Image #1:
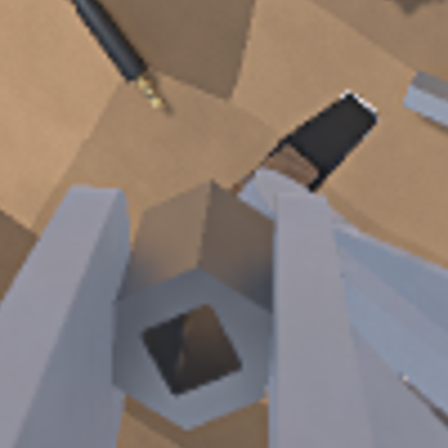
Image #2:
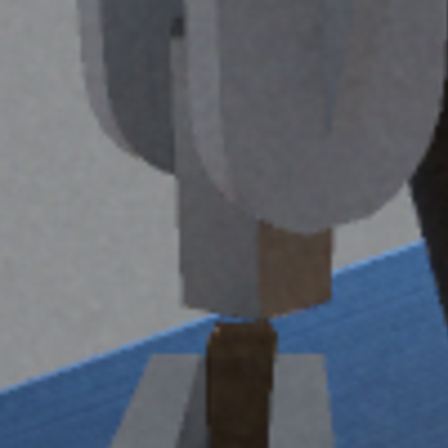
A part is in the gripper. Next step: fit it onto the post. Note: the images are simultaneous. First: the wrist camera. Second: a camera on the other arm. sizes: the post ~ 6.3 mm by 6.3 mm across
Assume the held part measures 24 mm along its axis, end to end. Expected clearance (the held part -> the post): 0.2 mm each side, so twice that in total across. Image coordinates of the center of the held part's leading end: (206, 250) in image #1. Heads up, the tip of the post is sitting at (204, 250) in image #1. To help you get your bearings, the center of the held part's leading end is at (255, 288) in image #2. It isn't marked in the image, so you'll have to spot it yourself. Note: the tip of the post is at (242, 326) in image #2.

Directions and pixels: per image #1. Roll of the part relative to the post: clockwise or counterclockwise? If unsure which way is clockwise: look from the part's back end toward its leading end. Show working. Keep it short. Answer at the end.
Across its leading end, its midline runs from (143, 277) to (270, 222)
Matched to the post, that would run from (163, 300) to (250, 198)
So it's rolled about 26° clockwise
So: Clockwise

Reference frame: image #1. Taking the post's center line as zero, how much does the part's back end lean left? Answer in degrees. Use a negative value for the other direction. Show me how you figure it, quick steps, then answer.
Leading end at (206, 250)
20 mm back along its center line: (194, 330)
If it were straight, that would be at (154, 296)
The difference has a component of 38.2 px right
At about 11.17 px/mm, that's 38.2 / 11.17 = 3.4 mm
Its back end leans asin(3.4 / 20) = 10° that way, so its leading end points left
So: -10

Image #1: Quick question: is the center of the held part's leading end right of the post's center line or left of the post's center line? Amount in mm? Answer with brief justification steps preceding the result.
Leading end at (206, 250), post at (204, 250)
Gap along the axis ≈ 3.6 mm
Pushed straight on, it lands at (214, 243)
Its miss has a component of 9.6 px right
Scale that way ≈ 9.33 px/mm
Offset = 9.6 / 9.33 = 1.0 mm
So: Right, 1.0 mm

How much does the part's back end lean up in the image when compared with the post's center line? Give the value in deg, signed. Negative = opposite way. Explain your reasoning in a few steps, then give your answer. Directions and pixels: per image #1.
Leading end at (206, 250)
20 mm back along its center line: (194, 330)
If it were straight, that would be at (154, 296)
The difference has a component of 33.4 px down in the image
At about 11.11 px/mm, that's 33.4 / 11.11 = 3.0 mm
Its back end leans asin(3.0 / 20) = 9° that way, so its leading end points up in the image
So: -9

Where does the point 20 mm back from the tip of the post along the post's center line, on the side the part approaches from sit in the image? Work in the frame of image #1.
(153, 294)

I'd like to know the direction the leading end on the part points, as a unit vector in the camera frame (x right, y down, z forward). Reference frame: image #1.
[0.01, -0.26, 0.97]

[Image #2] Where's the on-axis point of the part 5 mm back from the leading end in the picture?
(254, 236)

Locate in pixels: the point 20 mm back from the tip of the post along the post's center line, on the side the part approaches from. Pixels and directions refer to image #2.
(240, 106)

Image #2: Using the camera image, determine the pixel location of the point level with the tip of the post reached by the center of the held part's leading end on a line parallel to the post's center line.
(255, 326)

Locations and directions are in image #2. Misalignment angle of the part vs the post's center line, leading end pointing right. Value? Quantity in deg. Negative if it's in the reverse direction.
1
